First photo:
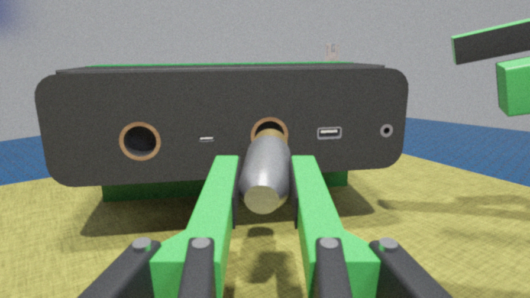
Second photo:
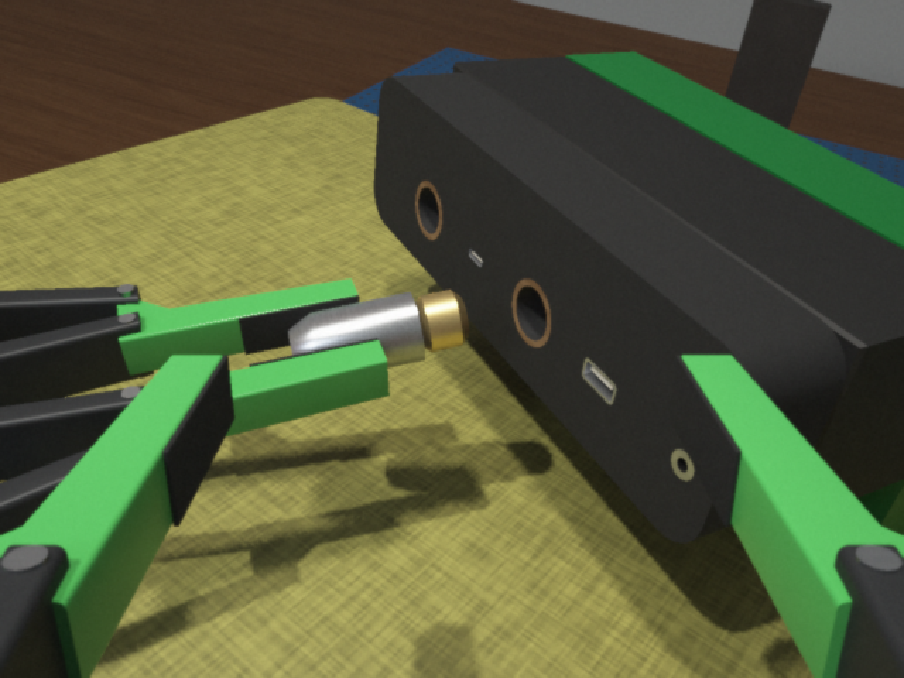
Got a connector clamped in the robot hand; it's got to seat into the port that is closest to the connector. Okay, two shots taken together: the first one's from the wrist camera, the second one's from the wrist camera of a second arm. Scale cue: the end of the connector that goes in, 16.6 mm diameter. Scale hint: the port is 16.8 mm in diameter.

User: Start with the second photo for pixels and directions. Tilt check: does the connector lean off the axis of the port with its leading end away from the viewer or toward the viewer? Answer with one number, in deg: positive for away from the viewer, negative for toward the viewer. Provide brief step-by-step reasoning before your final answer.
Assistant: If it were straight, the connector would be seen about 63° from end-on
It's seen about 81° from end-on
Its rear end leans 81 - 63 = 18° away from the viewer, so its leading end points toward the viewer
So: -18
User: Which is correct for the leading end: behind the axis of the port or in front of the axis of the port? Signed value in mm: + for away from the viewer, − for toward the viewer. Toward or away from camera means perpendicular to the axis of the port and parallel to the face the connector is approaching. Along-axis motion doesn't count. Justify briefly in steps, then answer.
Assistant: The second photo: leading end at (464, 315), port at (531, 313)
The first photo: leading end at (270, 142), port at (269, 135)
Let g be the gap along the axis, d the offset away from the second photo's camera, and s the offset downward in the second photo
s ≈ -3.2 mm
In the second photo it looks 19.1 mm out along the axis: 0.85 g + 0.52 d = 19.1
In the first photo it looks -1.4 mm across the axis (right is positive): -1.0 d + 0.05 s = -1.4
Solving: g = 21.7 mm, d = 1.2 mm
So: 1.2
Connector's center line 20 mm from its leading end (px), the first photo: (267, 161)
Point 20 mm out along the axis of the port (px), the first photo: (276, 144)
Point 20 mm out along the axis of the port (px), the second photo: (473, 325)
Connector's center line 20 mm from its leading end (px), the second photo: (396, 330)
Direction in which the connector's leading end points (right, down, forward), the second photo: [0.97, -0.21, 0.14]
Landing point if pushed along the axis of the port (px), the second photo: (526, 303)
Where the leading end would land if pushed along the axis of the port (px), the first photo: (264, 132)
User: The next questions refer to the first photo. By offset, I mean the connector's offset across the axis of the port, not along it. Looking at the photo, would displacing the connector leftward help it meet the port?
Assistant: No
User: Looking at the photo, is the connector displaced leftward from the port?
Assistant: Yes
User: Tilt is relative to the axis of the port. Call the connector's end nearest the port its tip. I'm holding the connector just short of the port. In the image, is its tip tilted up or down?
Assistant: Up
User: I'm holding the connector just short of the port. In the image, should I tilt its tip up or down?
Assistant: Down
